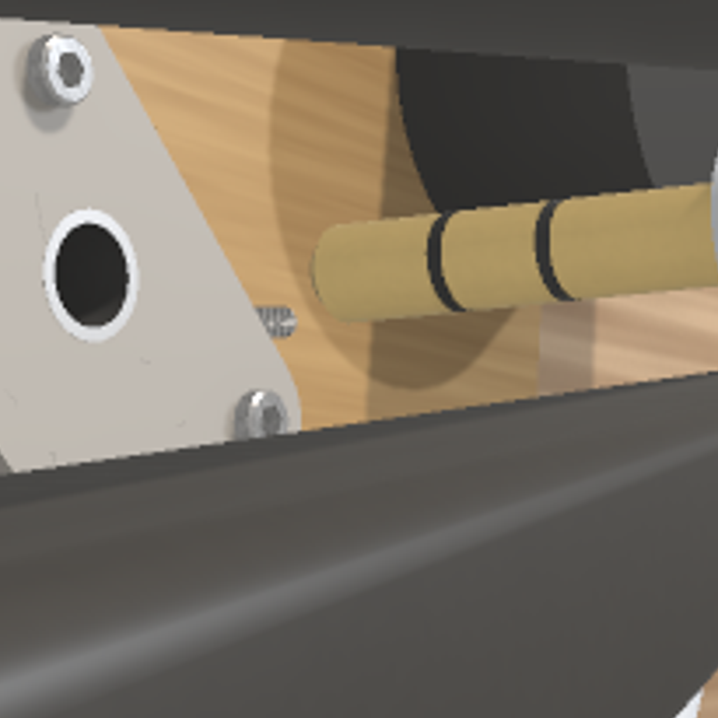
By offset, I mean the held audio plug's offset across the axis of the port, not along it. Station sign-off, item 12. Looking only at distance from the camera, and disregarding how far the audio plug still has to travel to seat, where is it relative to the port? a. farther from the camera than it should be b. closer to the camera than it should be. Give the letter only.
a
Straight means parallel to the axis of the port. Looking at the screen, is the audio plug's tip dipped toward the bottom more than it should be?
Yes
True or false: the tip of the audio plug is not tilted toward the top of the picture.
True
